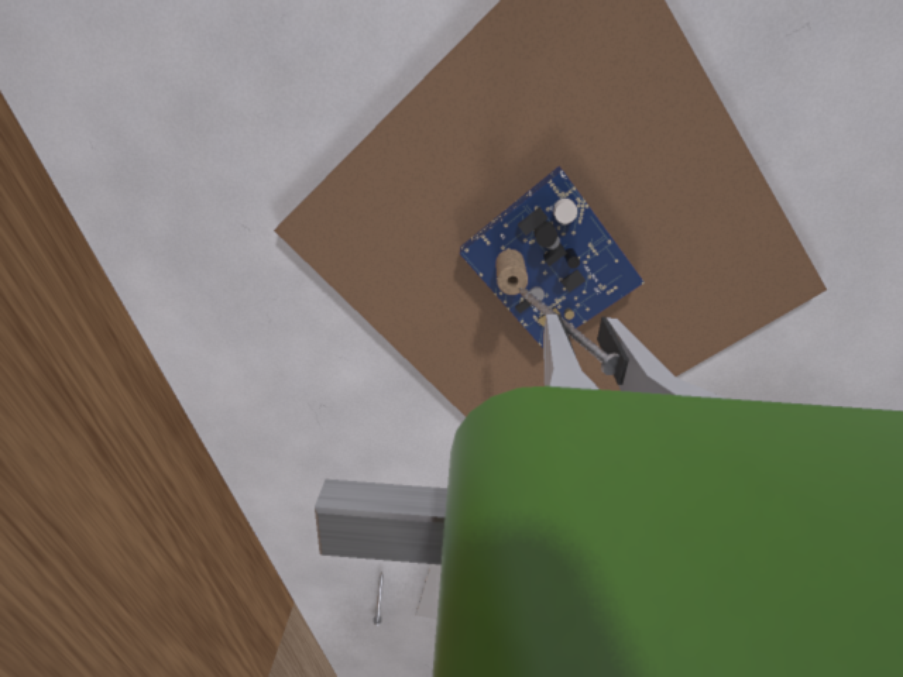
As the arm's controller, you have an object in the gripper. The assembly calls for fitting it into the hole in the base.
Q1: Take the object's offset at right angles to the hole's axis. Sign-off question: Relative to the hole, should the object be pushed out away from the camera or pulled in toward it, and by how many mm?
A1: In toward the camera, 1.2 mm
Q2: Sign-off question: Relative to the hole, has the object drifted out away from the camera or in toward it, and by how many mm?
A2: Out away from the camera, 1.2 mm
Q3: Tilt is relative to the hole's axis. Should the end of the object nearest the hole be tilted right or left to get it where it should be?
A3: right
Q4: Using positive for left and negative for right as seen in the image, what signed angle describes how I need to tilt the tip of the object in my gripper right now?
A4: -23°
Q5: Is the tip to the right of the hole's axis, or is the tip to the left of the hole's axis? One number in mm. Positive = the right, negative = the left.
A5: +1.4
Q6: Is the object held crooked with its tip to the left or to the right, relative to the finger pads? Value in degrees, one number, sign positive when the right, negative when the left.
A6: -24
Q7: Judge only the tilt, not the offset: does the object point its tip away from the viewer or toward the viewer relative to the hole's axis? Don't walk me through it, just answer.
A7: Toward
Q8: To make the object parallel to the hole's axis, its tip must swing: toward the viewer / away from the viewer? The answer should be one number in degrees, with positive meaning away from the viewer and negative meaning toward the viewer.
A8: +7
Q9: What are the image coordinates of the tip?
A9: (518,288)
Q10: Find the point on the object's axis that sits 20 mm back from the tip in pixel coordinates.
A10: (555,318)
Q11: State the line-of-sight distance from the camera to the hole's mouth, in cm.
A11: 14.6 cm
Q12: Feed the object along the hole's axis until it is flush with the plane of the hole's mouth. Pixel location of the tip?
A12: (518,284)
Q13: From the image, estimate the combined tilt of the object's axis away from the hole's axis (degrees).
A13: 24
